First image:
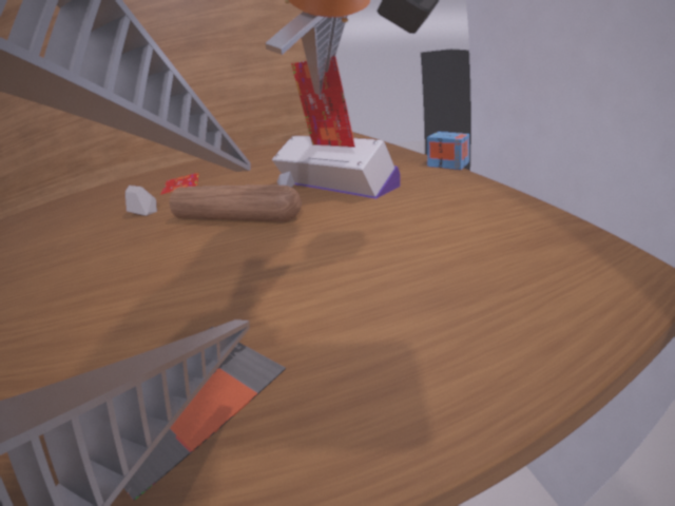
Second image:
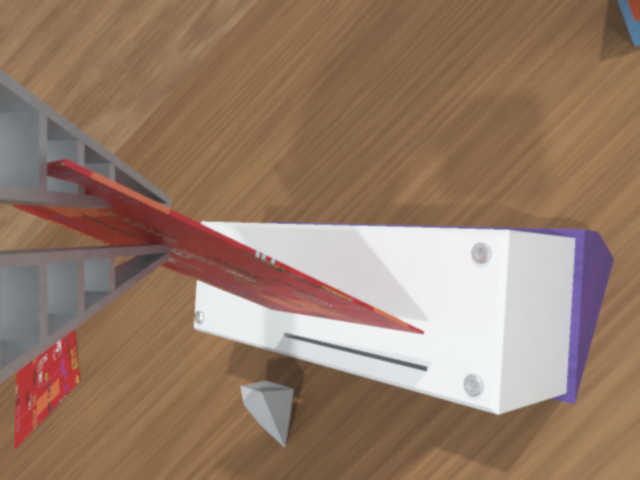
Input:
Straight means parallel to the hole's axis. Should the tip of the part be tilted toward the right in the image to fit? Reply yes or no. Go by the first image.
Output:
yes
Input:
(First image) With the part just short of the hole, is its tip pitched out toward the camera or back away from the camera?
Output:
Out toward the camera
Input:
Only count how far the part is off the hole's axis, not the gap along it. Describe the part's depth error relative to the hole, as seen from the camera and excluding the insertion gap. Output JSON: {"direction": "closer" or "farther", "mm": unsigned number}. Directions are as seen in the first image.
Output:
{"direction": "farther", "mm": 1.6}
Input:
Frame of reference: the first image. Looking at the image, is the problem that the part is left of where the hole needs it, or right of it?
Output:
It's right of it.
